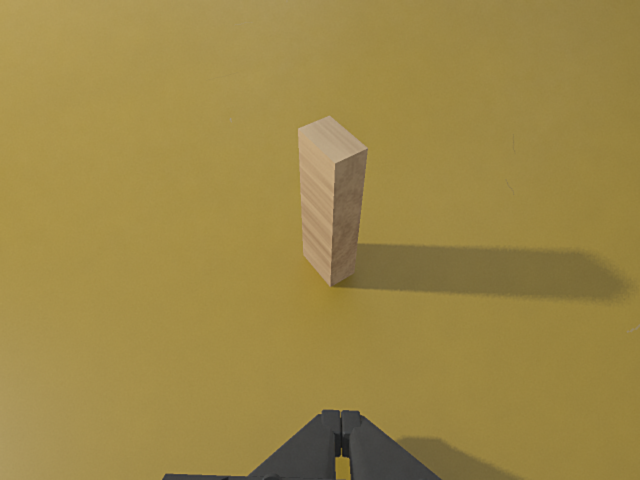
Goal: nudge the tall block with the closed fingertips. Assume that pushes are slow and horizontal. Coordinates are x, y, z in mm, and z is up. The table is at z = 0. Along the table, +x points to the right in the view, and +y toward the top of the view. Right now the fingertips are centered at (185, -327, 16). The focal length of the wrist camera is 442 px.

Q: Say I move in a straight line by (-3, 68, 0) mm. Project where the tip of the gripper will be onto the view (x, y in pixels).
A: (329, 261)

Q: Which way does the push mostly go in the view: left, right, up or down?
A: up

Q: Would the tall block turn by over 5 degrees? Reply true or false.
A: false

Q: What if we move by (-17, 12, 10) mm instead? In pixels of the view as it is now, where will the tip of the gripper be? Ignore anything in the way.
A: (291, 373)

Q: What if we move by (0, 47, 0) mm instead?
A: (337, 301)

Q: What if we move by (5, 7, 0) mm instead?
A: (355, 399)
